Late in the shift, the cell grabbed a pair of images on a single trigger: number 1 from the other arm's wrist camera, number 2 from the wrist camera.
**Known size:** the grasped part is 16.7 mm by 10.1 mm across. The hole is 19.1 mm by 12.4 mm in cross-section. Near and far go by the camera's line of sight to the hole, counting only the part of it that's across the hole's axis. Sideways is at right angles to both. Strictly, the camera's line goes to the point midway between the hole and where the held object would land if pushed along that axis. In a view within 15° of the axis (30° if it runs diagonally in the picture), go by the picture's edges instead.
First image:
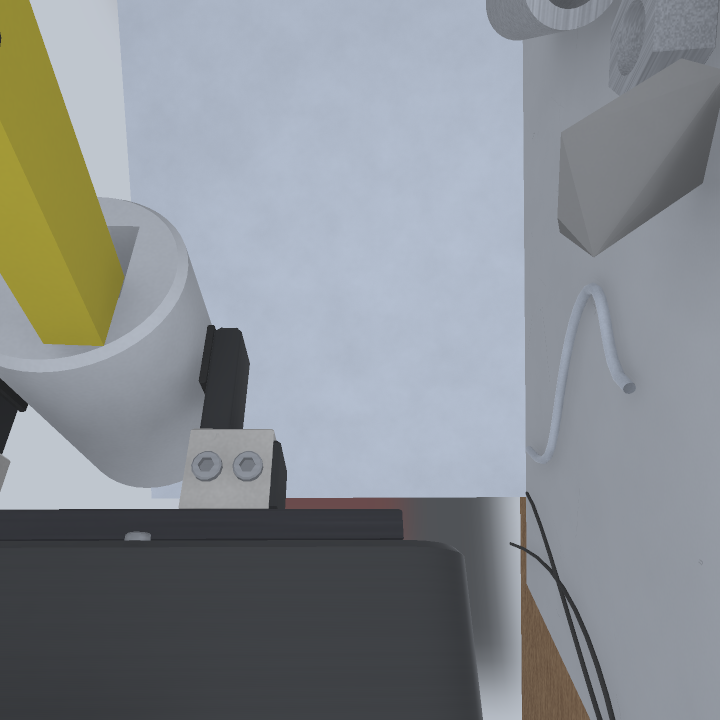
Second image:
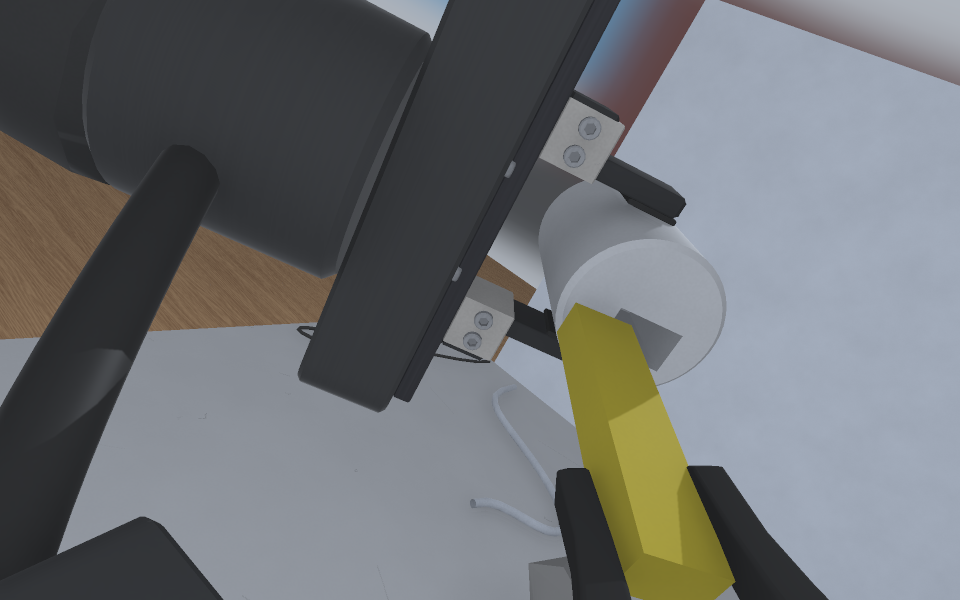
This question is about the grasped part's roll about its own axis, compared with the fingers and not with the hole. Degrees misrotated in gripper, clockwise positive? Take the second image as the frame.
+24°

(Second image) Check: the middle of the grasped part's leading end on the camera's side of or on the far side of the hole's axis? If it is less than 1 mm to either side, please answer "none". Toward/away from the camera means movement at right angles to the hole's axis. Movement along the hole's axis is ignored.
Camera's side

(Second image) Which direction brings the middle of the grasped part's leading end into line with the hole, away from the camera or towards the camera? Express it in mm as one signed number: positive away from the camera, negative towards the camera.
+9.3

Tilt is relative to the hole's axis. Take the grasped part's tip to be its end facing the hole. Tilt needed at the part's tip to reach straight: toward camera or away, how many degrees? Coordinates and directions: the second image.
Away, 5°

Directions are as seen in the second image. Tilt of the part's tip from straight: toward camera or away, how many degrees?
Toward, 5°

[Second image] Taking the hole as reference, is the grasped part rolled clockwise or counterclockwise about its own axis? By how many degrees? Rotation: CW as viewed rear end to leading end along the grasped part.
1° counterclockwise

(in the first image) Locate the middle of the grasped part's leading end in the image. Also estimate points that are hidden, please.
(86,308)

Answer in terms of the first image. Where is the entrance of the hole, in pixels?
(98,260)

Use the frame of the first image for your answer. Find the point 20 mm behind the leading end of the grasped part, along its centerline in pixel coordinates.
(47,223)

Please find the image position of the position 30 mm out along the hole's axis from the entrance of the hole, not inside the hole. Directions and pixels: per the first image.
(24,124)

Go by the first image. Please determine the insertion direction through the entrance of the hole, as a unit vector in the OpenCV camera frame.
[-0.03, 0.53, 0.85]

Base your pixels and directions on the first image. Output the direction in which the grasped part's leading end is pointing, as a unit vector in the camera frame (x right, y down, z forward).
[-0.11, 0.58, 0.81]

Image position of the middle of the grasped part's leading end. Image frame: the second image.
(594,328)

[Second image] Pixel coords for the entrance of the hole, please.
(639,340)

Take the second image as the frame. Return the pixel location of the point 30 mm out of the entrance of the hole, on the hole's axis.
(670,407)

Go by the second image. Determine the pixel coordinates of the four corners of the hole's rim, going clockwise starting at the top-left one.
(621,307), (682,336), (656,371), (596,344)

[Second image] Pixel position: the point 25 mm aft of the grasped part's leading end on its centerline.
(612,390)

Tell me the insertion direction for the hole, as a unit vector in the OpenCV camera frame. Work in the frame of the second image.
[0.02, -0.43, 0.90]

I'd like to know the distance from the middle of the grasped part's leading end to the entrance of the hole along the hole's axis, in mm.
1.7

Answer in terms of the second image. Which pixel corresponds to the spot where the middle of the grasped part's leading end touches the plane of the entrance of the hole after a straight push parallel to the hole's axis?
(593,325)

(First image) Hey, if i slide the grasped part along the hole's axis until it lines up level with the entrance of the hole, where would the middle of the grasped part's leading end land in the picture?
(89,314)
